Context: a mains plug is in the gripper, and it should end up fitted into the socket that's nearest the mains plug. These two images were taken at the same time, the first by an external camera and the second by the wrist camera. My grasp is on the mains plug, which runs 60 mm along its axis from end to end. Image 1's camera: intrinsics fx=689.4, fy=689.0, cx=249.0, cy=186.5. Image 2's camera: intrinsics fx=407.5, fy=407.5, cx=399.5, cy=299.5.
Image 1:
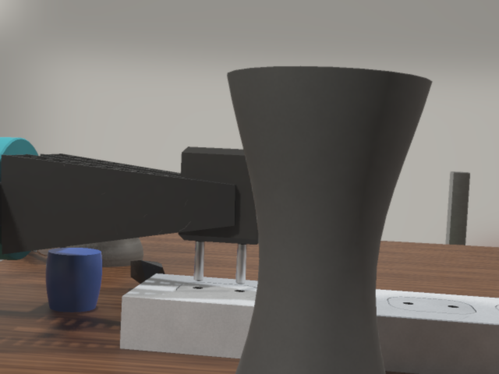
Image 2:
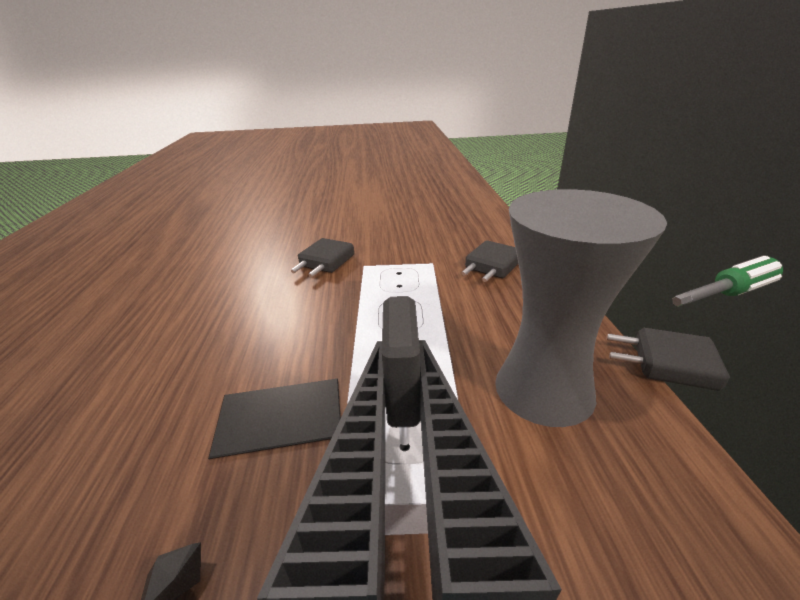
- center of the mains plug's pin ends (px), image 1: (219, 281)
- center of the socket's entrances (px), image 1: (218, 289)
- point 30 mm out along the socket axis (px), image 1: (221, 222)
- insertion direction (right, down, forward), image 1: [-0.05, 1.00, 0.05]
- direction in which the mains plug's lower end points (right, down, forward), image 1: [-0.05, 1.00, 0.05]
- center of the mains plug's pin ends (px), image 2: (404, 424)
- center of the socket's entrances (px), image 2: (404, 429)
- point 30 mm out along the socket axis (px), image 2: (402, 382)
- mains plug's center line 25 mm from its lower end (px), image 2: (402, 385)
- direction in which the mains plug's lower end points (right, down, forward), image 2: [0.03, 0.84, 0.55]
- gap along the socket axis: 3.4 mm
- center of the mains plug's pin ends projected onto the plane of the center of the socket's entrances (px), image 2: (404, 429)
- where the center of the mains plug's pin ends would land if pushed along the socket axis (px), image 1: (218, 289)
